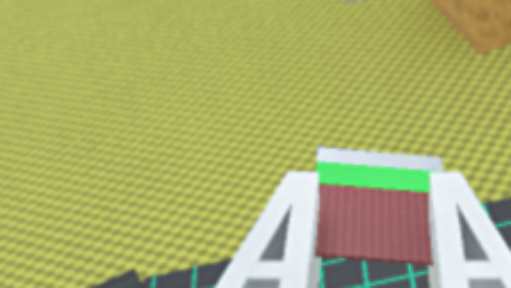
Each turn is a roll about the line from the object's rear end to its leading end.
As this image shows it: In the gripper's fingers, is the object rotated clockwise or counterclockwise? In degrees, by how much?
Clockwise, 5.6°
